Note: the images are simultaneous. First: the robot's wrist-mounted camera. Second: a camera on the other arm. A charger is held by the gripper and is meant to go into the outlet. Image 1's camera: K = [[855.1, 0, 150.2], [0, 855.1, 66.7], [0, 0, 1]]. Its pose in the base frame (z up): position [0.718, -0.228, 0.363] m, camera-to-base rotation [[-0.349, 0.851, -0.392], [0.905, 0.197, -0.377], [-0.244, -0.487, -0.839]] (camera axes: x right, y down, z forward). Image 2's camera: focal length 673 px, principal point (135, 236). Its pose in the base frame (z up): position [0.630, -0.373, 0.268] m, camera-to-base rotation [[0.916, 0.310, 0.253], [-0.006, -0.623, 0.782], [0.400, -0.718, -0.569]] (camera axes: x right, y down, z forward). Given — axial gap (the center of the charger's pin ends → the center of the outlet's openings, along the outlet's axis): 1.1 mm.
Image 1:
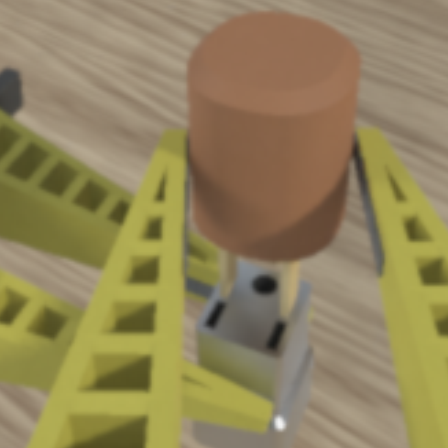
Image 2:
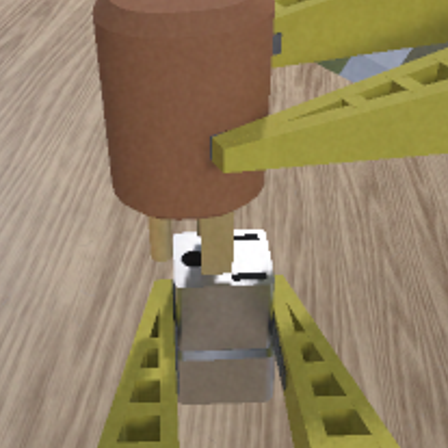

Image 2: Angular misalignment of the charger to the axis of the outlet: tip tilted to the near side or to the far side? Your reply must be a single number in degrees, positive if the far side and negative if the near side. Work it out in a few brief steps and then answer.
If it were straight, the charger would be seen about 50° from end-on
It's seen about 50° from end-on
Its rear end leans 50 - 50 = 0°
Answer: 0

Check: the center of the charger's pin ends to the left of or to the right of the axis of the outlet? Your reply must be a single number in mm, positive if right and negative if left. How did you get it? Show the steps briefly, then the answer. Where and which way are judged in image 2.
Tip at (189, 254), outlet at (221, 257)
Gap along the axis ≈ 1.1 mm
Pushed straight in, it lands at (189, 258)
Its miss has a component of 31.6 px left
Scale that way ≈ 4.72 px/mm
Offset = 31.6 / 4.72 = 6.7 mm
Answer: -6.7

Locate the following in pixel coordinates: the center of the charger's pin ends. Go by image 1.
(266, 278)

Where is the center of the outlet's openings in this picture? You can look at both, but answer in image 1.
(254, 305)

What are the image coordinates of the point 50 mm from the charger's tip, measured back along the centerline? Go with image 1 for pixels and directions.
(272, 79)

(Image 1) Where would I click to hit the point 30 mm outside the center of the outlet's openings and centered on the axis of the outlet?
(257, 194)

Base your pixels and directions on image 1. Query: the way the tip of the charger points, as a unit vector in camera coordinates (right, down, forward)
[0.05, 0.83, 0.56]

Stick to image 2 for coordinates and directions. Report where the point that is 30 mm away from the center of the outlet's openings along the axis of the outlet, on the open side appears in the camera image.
(222, 134)

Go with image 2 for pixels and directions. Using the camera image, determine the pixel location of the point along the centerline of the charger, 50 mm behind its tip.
(182, 24)

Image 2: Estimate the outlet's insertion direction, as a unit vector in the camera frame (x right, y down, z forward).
[0.07, 0.78, 0.62]

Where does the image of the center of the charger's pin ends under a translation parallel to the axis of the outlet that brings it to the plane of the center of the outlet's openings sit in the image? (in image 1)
(266, 282)

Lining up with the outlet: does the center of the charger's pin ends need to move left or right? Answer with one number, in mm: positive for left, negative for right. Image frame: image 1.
2.2

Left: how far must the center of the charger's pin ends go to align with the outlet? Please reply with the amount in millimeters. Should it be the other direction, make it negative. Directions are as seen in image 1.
2.2
